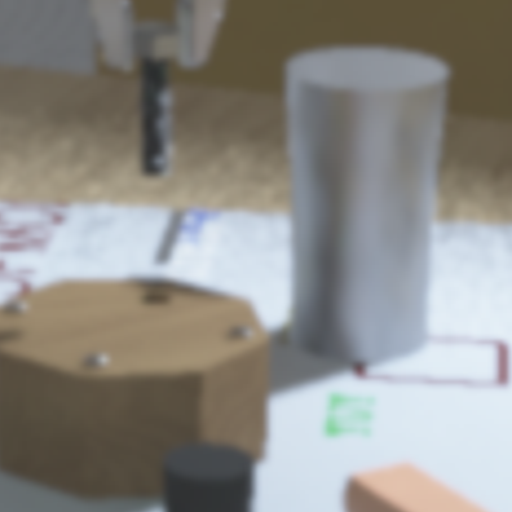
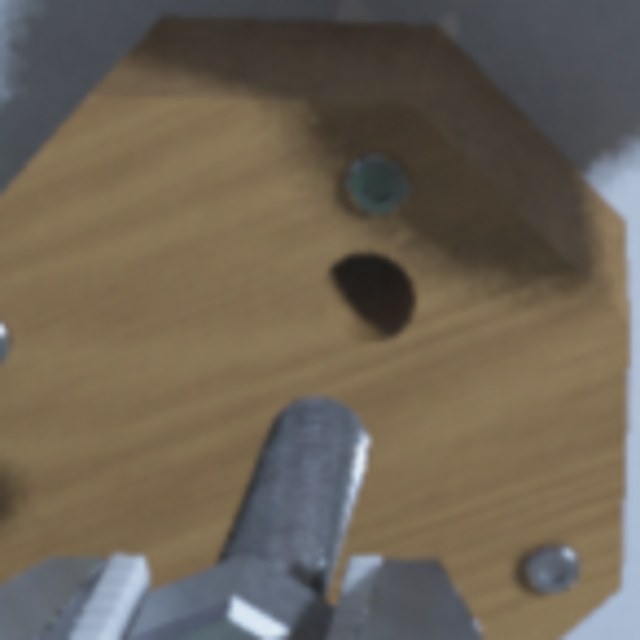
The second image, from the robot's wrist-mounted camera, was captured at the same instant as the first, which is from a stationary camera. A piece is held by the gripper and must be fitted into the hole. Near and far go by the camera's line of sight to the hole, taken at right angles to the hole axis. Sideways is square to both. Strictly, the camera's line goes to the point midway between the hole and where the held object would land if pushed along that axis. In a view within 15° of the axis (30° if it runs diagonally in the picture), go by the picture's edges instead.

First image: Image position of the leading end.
(154, 174)
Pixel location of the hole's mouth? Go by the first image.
(155, 299)
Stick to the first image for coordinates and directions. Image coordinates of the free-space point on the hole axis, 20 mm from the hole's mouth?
(156, 227)
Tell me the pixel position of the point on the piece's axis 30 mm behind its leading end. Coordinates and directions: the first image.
(154, 62)
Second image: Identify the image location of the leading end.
(319, 439)
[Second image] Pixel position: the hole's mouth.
(368, 297)
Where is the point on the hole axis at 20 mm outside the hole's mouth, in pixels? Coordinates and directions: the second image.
(345, 378)
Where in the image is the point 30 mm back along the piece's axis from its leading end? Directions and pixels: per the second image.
(255, 628)
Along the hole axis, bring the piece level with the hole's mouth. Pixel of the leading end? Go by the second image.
(365, 291)
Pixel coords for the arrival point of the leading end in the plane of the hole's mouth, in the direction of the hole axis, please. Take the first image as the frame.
(153, 298)
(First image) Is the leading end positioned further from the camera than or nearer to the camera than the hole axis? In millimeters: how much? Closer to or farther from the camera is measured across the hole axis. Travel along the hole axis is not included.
further, 0.6 mm
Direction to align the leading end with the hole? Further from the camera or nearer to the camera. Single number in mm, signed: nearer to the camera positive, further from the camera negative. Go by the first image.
0.6
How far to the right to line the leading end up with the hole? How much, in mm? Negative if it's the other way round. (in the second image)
0.5
